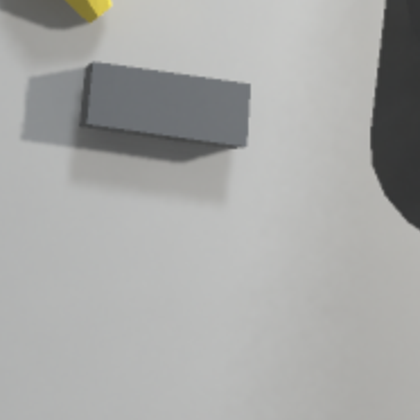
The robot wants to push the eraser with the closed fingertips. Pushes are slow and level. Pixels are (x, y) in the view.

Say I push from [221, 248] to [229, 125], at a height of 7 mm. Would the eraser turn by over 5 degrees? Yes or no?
Yes
